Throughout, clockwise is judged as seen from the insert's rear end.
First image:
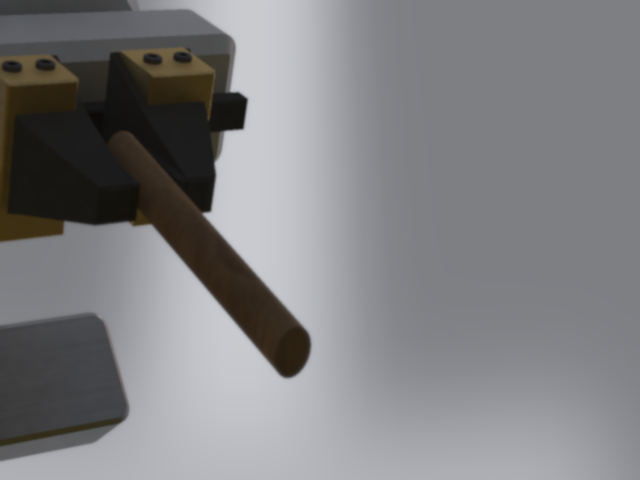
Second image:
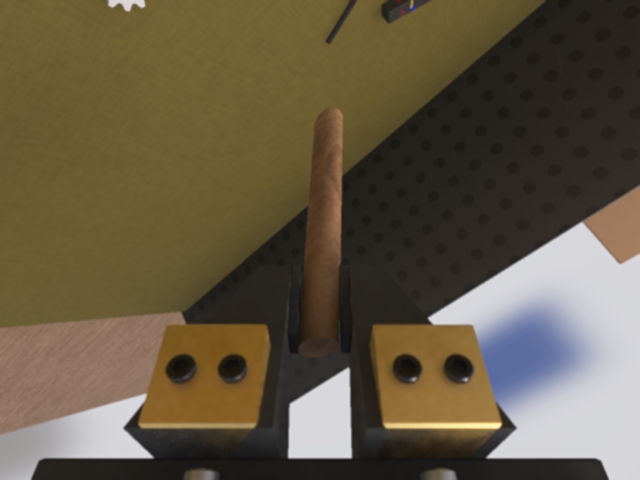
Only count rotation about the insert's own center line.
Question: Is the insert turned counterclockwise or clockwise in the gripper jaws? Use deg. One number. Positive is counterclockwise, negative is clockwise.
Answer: -17
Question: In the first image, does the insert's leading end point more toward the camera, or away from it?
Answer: toward
